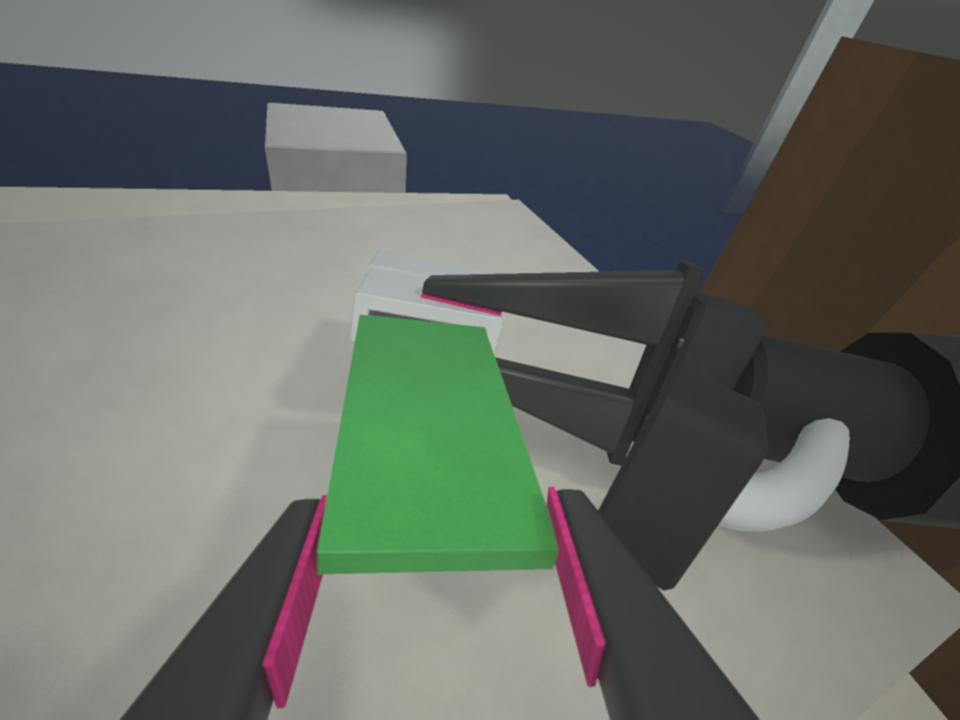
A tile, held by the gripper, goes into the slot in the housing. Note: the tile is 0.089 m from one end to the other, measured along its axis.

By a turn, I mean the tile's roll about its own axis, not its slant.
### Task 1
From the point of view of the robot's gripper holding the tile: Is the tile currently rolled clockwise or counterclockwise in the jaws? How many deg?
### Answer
Clockwise, 9 degrees
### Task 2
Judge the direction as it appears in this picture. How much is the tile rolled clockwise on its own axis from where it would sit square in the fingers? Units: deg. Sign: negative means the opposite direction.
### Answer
+9
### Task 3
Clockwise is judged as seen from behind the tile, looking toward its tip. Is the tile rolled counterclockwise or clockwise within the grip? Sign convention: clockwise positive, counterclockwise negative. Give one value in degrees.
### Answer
+9
